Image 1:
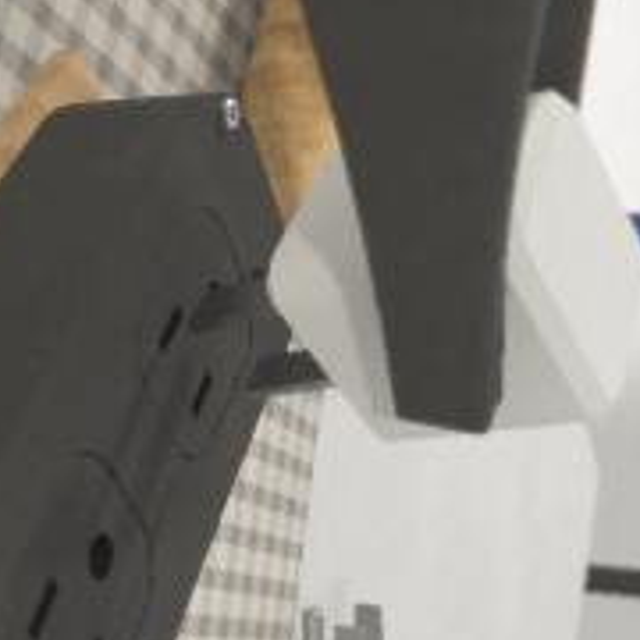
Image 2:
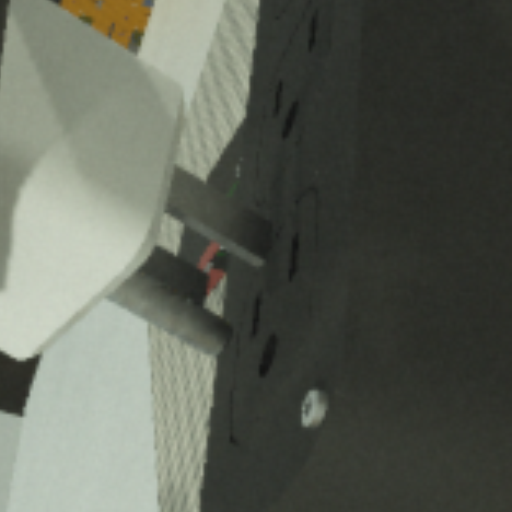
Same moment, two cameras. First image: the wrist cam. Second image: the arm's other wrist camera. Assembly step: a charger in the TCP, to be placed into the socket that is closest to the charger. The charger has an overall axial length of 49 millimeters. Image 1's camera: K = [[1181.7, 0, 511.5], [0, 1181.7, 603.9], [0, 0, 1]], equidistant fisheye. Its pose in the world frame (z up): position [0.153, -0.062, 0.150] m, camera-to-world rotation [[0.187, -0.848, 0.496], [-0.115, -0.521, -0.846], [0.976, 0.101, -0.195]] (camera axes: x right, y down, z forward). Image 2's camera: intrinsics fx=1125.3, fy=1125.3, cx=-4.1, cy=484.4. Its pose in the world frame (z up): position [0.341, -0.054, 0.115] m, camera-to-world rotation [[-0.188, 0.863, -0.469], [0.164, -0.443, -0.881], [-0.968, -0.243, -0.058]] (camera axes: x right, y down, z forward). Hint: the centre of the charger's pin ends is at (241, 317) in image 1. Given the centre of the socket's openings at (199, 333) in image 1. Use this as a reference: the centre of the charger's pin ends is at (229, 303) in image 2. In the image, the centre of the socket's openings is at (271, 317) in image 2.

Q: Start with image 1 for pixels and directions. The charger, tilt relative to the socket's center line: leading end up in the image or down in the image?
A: Down
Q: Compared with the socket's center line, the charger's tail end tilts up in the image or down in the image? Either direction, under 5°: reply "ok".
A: Up
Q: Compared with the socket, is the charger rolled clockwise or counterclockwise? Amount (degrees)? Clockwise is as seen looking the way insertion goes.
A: 0°
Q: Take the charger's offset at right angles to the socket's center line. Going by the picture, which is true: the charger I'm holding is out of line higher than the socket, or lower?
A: higher
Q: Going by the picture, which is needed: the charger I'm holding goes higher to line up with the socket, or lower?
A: lower
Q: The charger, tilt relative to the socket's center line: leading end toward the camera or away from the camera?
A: Away
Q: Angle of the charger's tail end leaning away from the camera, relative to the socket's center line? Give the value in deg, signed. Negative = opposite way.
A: -15
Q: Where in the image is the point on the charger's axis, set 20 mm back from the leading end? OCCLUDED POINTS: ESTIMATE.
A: (367, 291)
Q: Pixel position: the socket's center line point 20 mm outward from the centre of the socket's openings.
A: (341, 337)
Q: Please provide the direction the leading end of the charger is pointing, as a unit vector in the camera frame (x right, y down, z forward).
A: [-0.88, 0.02, 0.47]
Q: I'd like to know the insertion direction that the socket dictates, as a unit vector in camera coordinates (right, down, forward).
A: [-0.98, -0.10, 0.20]
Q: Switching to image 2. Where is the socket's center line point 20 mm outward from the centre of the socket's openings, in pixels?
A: (119, 277)
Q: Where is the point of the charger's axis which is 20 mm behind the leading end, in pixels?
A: (95, 226)
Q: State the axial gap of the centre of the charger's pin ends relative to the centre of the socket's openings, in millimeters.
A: 6.2
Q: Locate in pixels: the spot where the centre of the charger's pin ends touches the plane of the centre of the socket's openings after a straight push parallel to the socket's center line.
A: (277, 316)
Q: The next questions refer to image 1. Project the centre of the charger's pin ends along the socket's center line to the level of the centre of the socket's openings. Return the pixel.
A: (198, 316)
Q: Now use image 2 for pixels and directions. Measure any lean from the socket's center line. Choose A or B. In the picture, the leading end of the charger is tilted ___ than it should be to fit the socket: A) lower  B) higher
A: A
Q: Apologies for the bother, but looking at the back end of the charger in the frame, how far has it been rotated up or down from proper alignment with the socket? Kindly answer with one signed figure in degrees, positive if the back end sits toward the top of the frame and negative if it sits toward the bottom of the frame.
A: +14°
